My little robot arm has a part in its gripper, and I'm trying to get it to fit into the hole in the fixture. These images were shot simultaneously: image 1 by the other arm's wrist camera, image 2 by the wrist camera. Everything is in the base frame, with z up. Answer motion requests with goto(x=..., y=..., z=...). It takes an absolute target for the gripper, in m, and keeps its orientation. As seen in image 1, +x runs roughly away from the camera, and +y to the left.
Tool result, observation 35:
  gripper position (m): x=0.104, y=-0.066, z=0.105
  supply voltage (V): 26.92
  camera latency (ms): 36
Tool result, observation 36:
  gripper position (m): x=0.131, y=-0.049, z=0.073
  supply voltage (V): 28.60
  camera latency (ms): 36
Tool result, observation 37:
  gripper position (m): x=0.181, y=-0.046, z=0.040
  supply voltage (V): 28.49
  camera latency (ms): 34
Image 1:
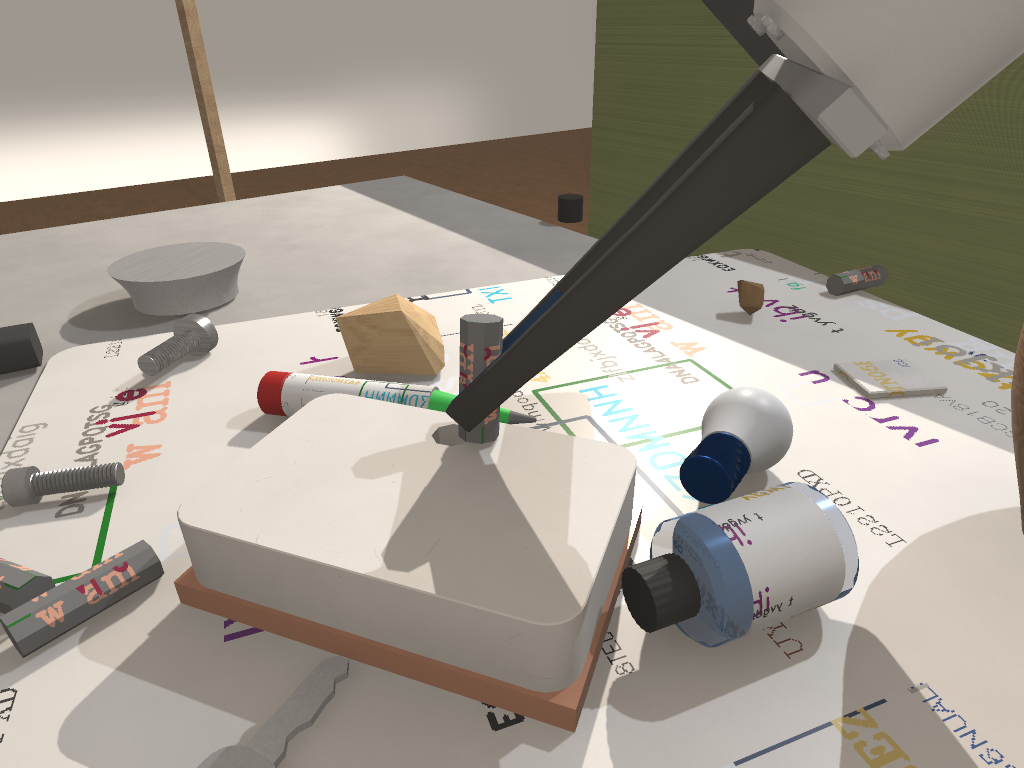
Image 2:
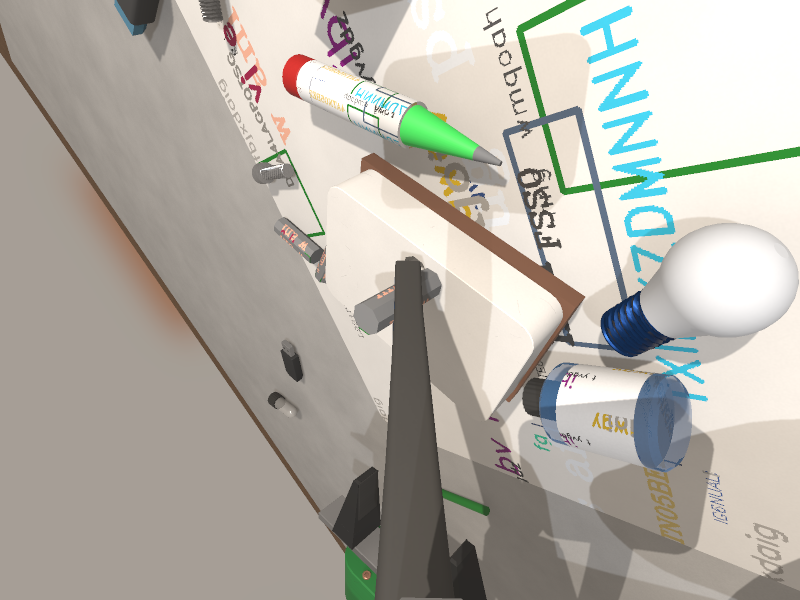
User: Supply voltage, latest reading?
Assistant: 28.49 V
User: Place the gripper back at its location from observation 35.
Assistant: goto(x=0.104, y=-0.066, z=0.105)
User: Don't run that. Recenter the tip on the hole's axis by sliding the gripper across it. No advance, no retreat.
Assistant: goto(x=0.184, y=-0.038, z=0.040)
